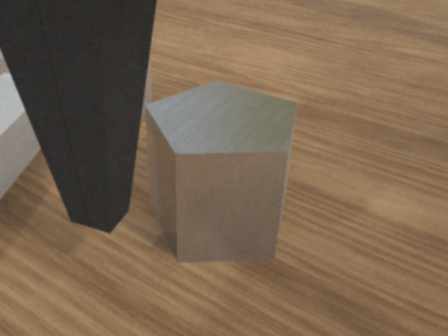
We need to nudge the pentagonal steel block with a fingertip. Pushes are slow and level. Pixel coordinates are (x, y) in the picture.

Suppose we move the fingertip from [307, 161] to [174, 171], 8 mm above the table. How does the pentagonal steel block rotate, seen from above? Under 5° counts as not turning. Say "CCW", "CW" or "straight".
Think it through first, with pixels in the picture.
In the picture, it goes mostly left.
The center of mass is at [222, 169]. Projected to the push's height, it's at [220, 200].
The push's line passes above the center of mass.
Pushing left, above the center of mass, turns it counterclockwise.
Answer: CCW
